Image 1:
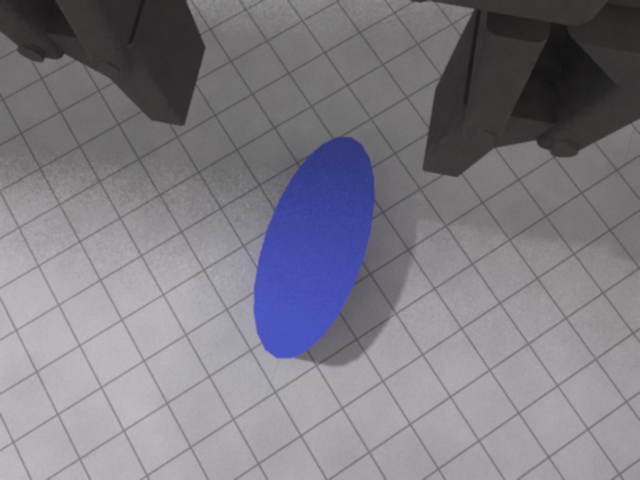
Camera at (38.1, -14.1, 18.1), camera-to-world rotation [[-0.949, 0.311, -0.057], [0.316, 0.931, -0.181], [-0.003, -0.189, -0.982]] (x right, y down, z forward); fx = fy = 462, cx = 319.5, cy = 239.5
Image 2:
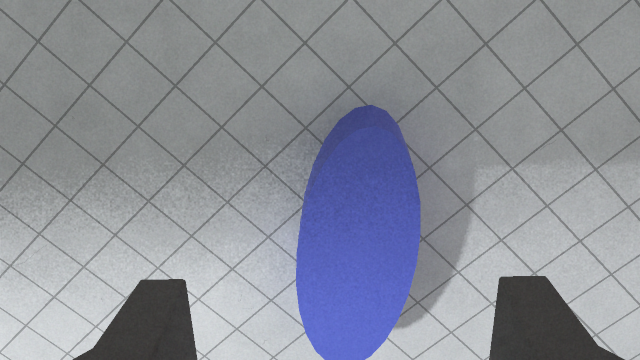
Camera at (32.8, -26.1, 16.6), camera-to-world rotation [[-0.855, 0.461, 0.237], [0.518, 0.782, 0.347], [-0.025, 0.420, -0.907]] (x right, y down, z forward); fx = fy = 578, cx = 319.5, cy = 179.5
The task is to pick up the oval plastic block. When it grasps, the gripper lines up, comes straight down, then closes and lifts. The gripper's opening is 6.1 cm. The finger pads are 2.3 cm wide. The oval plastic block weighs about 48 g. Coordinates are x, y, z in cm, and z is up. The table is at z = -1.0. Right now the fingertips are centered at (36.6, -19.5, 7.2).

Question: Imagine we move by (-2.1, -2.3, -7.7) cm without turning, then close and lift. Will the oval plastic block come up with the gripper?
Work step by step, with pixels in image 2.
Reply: Open fingertips: (261, 79) and (463, 75)
Their height above the table: 0.4 cm
Way in: clear.
The fingers overlap it by 1.6 cm from their tips.
They only catch its edge, so the first finger pushes it aside.
Answer: No.
